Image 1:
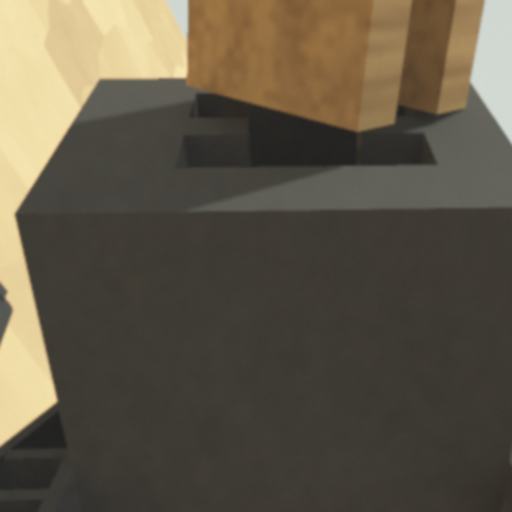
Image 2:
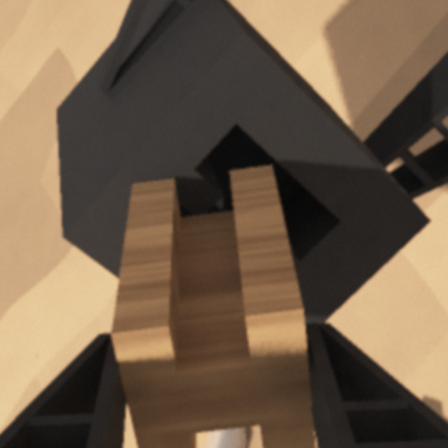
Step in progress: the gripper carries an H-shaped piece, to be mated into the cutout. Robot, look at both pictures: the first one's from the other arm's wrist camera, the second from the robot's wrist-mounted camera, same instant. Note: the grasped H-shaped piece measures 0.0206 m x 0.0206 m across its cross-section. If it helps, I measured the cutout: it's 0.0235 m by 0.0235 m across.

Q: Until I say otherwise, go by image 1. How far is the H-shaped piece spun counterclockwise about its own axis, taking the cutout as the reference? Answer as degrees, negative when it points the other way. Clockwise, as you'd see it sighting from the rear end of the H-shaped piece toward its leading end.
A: -39
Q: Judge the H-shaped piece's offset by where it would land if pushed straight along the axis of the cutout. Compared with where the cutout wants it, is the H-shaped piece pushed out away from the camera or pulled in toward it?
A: Pushed out
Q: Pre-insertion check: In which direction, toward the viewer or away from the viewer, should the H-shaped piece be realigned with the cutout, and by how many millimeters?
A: Toward the viewer, 3 mm
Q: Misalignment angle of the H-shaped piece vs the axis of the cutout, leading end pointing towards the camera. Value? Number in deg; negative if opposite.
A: 5
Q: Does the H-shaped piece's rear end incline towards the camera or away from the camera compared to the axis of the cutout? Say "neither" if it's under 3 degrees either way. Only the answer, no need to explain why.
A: Away
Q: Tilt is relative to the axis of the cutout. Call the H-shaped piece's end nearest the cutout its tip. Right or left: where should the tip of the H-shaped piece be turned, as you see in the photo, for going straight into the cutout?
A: right
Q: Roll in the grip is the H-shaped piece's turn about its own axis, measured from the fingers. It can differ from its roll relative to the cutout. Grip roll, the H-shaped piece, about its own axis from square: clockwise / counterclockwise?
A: Counterclockwise
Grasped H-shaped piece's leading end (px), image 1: [330, 96]
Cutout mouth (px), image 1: [304, 125]
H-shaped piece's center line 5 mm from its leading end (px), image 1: [335, 44]
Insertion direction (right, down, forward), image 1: [-0.01, 0.80, 0.60]
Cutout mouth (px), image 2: [237, 229]
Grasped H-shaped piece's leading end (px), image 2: [211, 239]
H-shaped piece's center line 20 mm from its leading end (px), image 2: [214, 300]
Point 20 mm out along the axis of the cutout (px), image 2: [263, 289]
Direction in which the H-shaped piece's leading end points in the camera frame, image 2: [-0.04, -0.56, 0.83]
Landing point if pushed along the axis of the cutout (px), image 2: [209, 234]
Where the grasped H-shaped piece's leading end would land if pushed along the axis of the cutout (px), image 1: [330, 114]
